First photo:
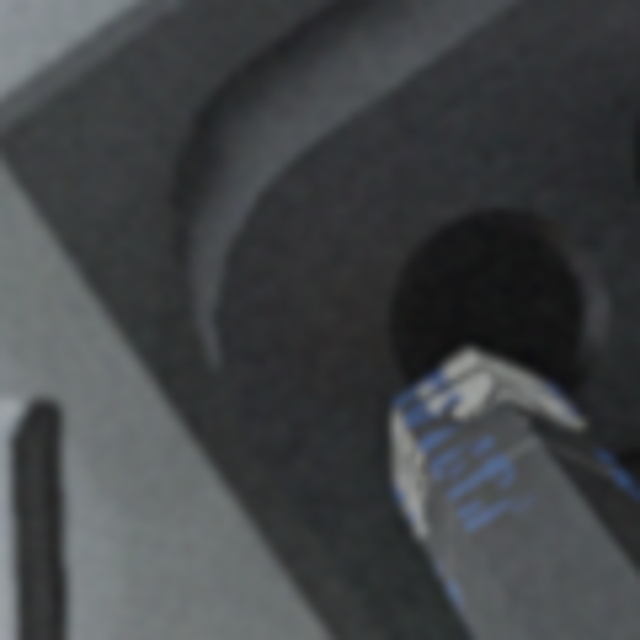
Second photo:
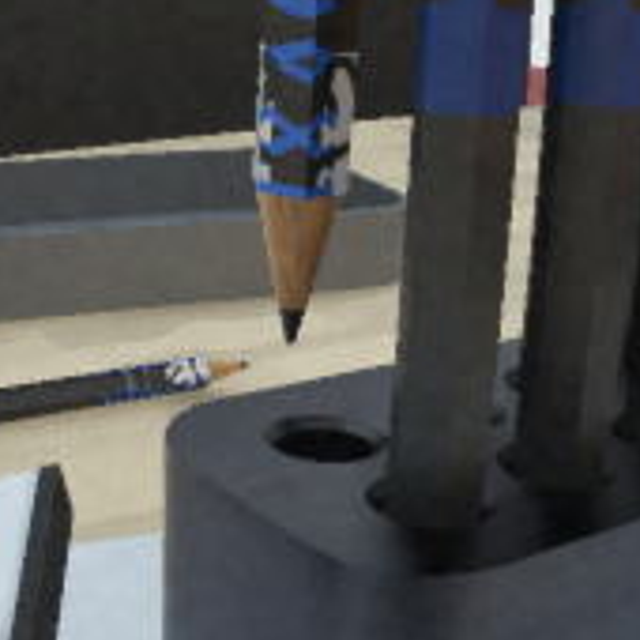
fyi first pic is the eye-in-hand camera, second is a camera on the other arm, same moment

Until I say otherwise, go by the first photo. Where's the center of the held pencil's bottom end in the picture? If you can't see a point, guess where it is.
(442, 392)
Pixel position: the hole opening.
(498, 318)
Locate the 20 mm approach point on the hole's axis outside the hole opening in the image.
(552, 381)
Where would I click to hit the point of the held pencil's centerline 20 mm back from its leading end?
(498, 475)
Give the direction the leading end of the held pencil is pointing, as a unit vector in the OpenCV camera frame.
[0.04, -0.29, 0.96]
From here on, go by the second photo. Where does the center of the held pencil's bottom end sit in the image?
(290, 343)
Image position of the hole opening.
(325, 437)
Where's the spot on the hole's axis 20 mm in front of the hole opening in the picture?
(340, 201)
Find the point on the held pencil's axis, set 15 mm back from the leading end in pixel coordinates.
(301, 157)
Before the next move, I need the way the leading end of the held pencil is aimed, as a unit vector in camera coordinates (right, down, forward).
[-0.04, 0.93, 0.37]
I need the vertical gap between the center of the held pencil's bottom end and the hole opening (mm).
8.8
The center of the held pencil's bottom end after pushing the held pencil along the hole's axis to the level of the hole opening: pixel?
(284, 446)
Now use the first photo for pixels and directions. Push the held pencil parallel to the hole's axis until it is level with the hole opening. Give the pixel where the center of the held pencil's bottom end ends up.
(423, 363)
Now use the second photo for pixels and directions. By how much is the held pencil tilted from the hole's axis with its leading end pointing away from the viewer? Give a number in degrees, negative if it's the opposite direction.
+1
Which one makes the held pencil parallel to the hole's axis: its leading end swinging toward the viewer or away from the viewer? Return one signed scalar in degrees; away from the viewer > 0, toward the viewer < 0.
-1
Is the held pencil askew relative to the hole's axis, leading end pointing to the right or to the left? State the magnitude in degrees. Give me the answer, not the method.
1 degree left
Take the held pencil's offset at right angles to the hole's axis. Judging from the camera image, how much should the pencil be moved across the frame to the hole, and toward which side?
3.3 mm toward the right
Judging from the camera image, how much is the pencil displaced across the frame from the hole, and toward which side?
3.3 mm toward the left
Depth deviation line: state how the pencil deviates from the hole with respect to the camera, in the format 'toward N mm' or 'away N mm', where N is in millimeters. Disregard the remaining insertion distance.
toward 2.2 mm
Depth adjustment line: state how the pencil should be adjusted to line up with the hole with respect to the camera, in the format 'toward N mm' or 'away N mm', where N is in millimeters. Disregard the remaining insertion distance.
away 2.2 mm
